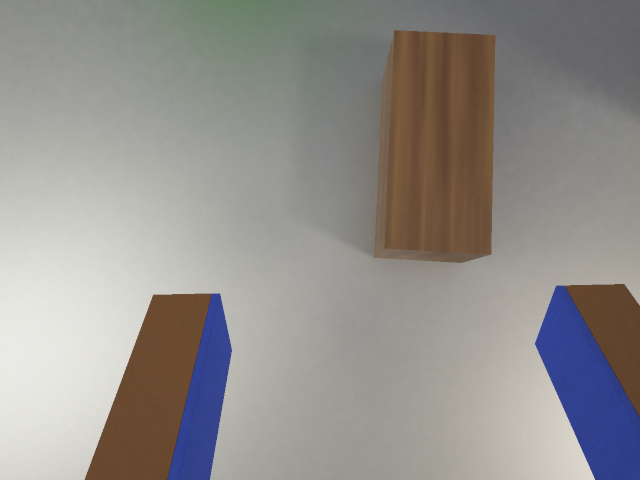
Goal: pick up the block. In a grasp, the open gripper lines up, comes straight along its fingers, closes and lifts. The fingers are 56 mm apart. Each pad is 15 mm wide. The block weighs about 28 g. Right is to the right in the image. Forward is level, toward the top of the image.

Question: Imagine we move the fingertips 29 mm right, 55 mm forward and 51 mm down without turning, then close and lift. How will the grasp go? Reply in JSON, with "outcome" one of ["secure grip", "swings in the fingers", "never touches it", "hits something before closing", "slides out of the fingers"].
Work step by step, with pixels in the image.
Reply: Open fingertips: [365, 124] and [559, 119]
Their height above the table: 16 mm
Way in: clear.
The fingers overlap it by 25 mm from their tips.
Width at the pads: 27 mm
Once gripped, the pads press on it head-on.
Weight: about 28 g
Center of mass: [430, 154]
The pads can hold that.
Answer: {"outcome": "secure grip"}
